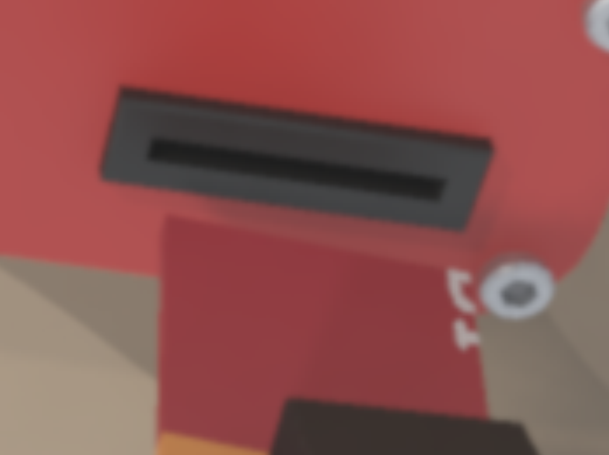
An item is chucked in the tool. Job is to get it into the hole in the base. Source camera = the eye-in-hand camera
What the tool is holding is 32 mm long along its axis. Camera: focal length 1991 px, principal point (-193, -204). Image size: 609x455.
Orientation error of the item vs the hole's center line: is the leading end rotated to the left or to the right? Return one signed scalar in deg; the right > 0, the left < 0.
8
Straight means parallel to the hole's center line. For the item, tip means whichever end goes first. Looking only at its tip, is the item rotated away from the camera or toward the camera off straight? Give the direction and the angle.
Toward the camera, 6°
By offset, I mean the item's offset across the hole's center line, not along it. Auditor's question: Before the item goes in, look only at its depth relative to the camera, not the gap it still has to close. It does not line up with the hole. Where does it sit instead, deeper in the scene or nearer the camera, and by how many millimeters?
Deeper in the scene, 2.8 mm
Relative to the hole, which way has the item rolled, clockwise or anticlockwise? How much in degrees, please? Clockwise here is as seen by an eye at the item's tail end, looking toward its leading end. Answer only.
0°
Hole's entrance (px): (296, 169)
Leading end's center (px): (313, 250)
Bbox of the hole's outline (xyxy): [145, 137, 448, 202]
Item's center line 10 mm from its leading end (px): (319, 352)
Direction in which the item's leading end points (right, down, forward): [0.15, -0.59, 0.80]
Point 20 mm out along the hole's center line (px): (341, 345)
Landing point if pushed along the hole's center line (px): (299, 197)
